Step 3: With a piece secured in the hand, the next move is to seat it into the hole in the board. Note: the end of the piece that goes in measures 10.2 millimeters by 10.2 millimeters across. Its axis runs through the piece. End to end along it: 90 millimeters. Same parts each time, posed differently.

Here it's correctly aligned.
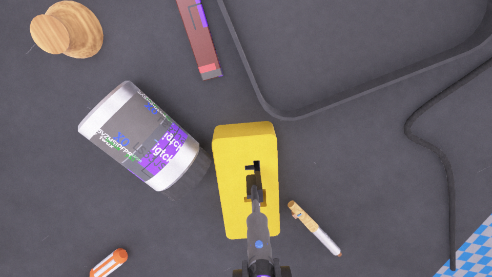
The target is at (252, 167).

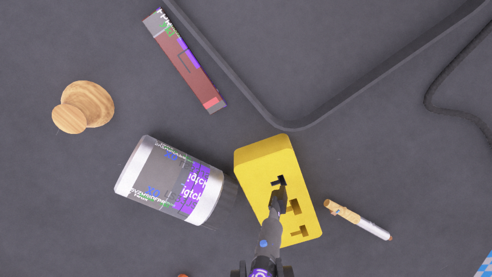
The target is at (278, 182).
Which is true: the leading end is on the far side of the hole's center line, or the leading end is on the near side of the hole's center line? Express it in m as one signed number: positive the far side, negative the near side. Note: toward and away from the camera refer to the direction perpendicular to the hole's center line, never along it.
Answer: -0.002
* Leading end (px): (279, 190)
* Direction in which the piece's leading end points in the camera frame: [0.22, -0.30, 0.93]
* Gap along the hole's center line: 0.012 m

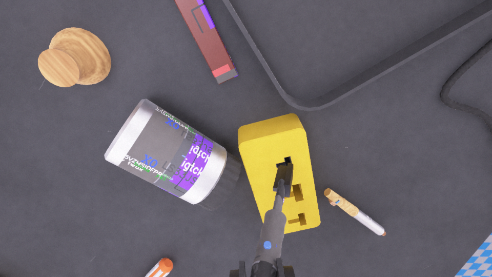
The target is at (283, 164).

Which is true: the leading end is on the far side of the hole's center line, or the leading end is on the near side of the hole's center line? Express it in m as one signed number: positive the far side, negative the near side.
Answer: -0.004
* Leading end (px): (286, 167)
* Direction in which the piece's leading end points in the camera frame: [0.26, -0.55, 0.79]
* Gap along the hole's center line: 0.009 m

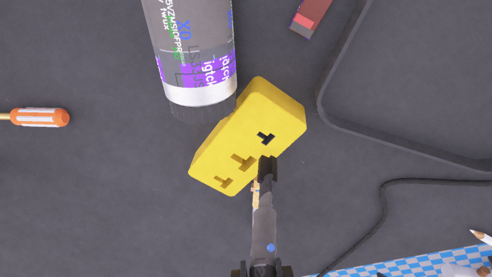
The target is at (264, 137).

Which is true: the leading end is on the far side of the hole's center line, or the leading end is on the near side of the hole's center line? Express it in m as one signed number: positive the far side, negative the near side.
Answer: 0.004
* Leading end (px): (266, 157)
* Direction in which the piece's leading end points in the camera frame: [0.09, -0.64, 0.76]
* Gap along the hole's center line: 0.017 m

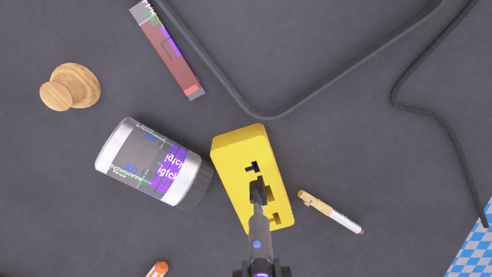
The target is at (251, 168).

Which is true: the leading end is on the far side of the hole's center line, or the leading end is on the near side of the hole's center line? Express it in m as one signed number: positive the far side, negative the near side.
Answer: -0.005
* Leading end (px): (256, 181)
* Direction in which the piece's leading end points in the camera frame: [0.01, -0.40, 0.91]
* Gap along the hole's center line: 0.025 m

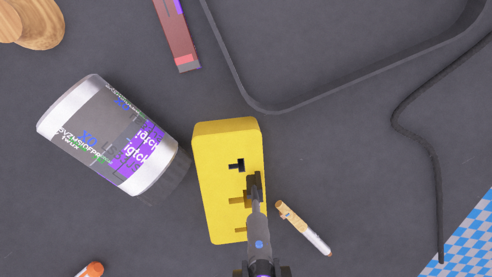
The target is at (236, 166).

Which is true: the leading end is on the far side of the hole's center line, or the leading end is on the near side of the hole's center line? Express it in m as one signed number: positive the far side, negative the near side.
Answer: 0.010
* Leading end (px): (253, 175)
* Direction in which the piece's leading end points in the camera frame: [-0.02, -0.46, 0.89]
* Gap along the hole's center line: 0.001 m

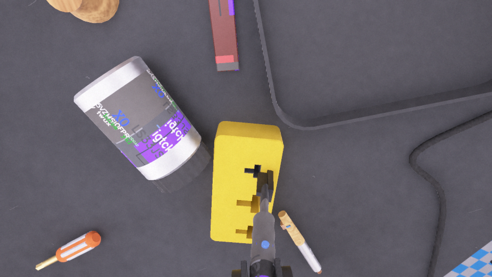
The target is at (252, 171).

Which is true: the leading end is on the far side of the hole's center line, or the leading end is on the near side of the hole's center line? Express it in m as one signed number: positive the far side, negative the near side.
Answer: 0.002
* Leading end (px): (264, 173)
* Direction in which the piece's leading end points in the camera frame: [0.08, -0.48, 0.87]
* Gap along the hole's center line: 0.001 m

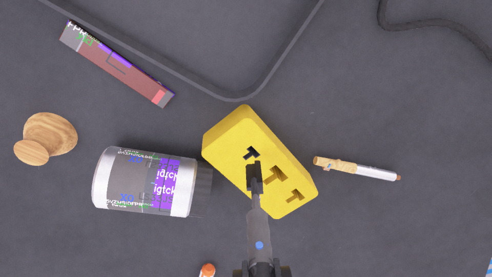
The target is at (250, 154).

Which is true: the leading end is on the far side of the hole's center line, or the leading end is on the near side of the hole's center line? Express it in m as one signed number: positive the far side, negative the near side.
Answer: -0.002
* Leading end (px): (252, 164)
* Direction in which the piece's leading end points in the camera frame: [-0.02, -0.57, 0.82]
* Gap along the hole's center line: 0.016 m
